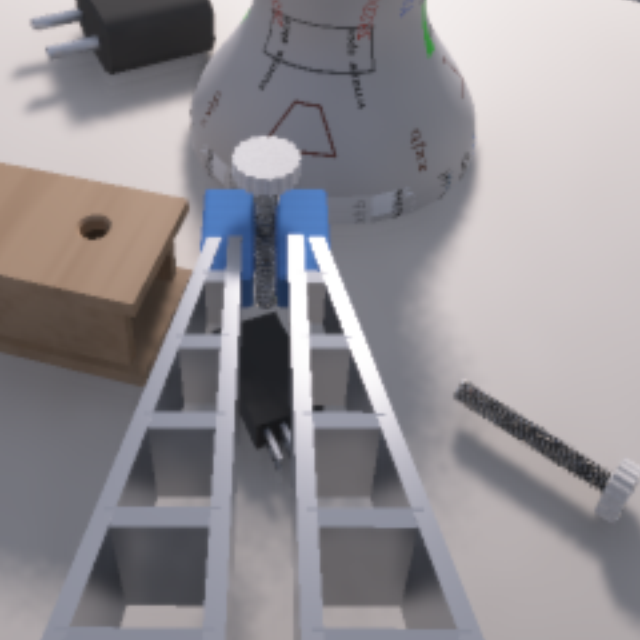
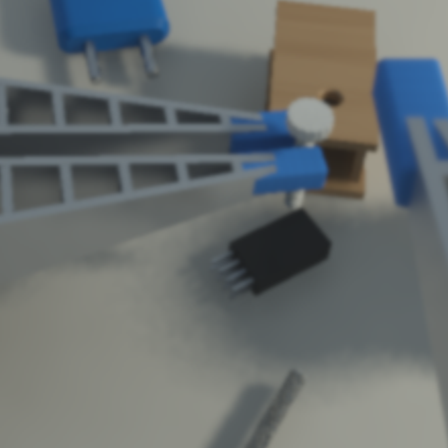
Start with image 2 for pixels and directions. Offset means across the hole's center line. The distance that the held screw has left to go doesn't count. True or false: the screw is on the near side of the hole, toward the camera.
True
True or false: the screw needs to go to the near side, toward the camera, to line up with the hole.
False
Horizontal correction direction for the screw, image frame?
right
